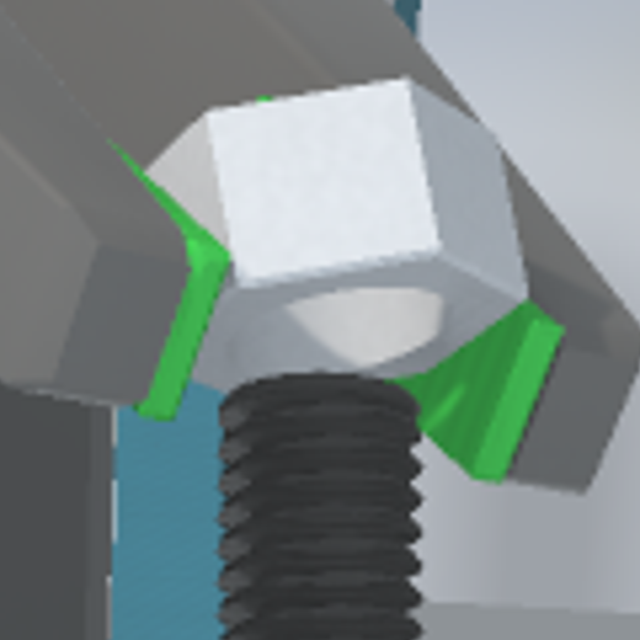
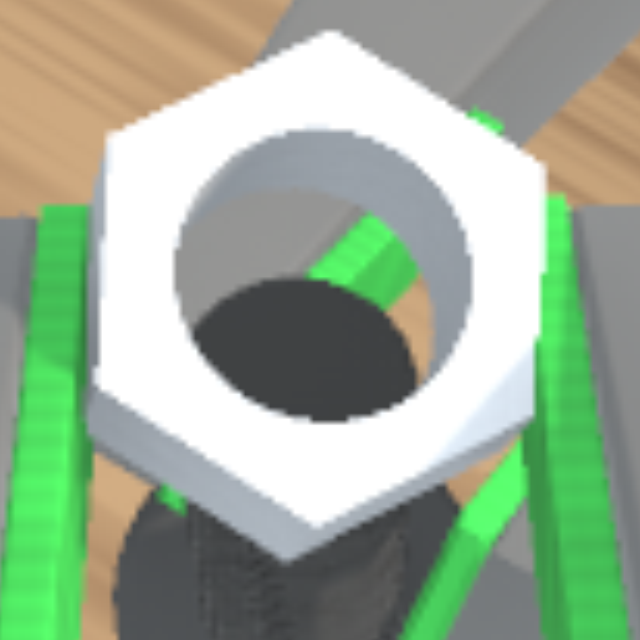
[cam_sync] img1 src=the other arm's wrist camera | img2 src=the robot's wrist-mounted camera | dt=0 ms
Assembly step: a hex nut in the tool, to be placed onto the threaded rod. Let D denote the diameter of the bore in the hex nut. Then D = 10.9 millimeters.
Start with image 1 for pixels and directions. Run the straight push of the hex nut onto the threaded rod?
Not yet. Swing the hex nut's tail end 10° right, pivoting on its leading end. Move the hex nut 0.9 mm left and 1.4 mm away from the camera. Then guide it straight on.
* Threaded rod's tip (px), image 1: (320, 402)
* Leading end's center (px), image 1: (338, 333)
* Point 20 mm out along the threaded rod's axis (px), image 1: (320, 6)
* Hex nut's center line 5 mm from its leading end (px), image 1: (320, 234)
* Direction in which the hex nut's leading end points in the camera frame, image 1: [0.17, 0.97, -0.16]
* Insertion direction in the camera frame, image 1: [0.00, 0.99, -0.15]
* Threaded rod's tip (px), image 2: (294, 389)
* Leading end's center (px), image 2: (293, 325)
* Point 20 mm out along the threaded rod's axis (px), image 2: (289, 208)
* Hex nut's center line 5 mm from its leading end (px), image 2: (310, 295)
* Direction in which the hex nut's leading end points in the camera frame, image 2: [-0.13, 0.24, 0.96]
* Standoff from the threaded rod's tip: 2.9 mm
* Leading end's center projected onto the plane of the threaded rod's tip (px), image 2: (293, 349)
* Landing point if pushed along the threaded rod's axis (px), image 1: (338, 392)

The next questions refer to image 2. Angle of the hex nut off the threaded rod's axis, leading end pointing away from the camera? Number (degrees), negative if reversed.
6
